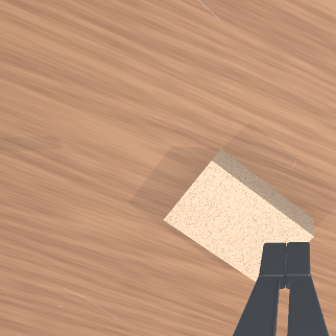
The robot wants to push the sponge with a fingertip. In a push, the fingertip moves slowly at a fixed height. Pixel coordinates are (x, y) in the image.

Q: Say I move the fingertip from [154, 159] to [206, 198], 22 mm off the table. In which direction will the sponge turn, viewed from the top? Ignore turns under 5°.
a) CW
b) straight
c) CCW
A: b
